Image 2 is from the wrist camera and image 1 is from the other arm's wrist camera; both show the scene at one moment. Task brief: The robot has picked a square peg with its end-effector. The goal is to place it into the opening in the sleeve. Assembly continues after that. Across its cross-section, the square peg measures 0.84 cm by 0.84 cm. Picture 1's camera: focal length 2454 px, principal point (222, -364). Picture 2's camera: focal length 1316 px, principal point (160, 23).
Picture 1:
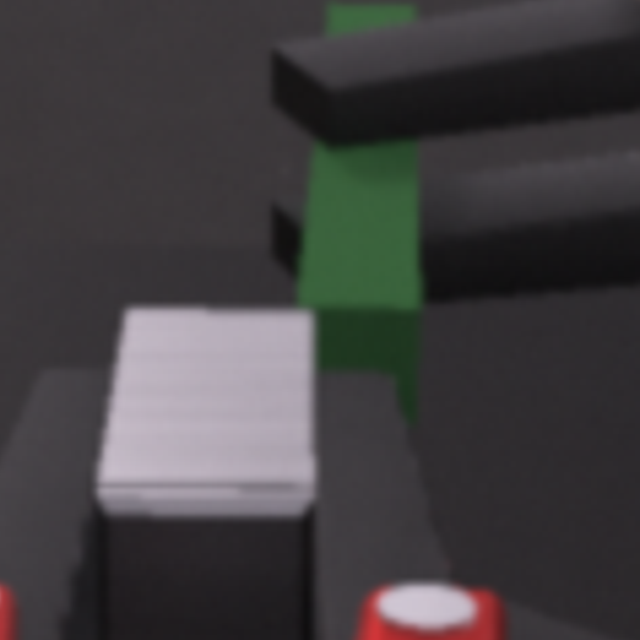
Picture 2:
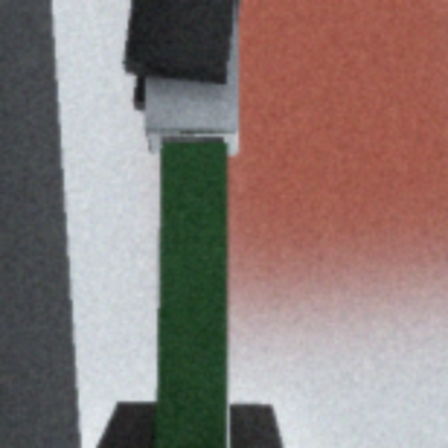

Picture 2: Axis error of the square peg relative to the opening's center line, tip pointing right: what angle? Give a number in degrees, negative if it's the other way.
0
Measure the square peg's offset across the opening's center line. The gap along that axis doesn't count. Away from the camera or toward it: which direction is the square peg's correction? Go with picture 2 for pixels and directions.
Away from the camera.
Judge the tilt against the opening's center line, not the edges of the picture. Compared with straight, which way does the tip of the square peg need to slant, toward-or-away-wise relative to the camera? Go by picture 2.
Toward the camera
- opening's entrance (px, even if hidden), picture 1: (219, 395)
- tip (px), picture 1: (357, 364)
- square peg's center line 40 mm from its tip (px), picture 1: (366, 163)
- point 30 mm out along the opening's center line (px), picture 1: (230, 232)
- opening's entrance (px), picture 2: (192, 144)
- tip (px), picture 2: (195, 152)
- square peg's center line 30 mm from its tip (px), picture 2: (193, 395)
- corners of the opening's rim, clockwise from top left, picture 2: (158, 135), (224, 136), (224, 152), (162, 151)
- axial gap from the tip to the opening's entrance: 3.5 mm
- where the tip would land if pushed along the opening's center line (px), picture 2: (195, 125)
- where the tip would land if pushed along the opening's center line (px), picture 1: (359, 386)
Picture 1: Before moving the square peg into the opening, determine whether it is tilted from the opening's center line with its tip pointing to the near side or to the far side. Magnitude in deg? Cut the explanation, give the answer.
0°
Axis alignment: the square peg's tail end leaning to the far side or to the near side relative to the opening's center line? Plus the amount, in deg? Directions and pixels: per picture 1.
0°
